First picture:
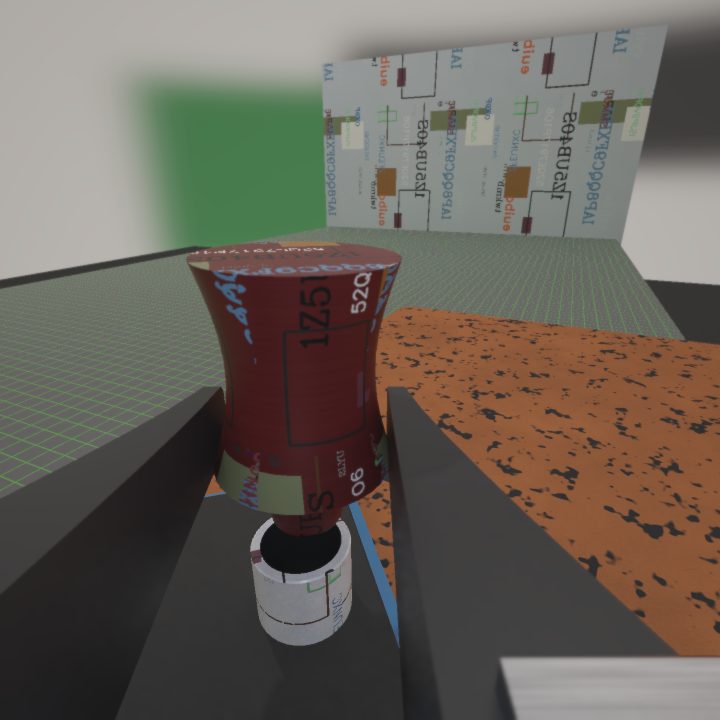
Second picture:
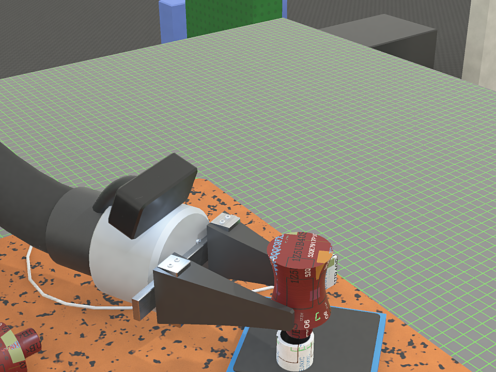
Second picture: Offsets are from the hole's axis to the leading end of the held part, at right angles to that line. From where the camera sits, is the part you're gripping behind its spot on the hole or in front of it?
In front
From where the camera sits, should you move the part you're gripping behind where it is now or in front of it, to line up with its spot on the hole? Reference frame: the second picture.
Behind
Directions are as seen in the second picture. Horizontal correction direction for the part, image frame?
left
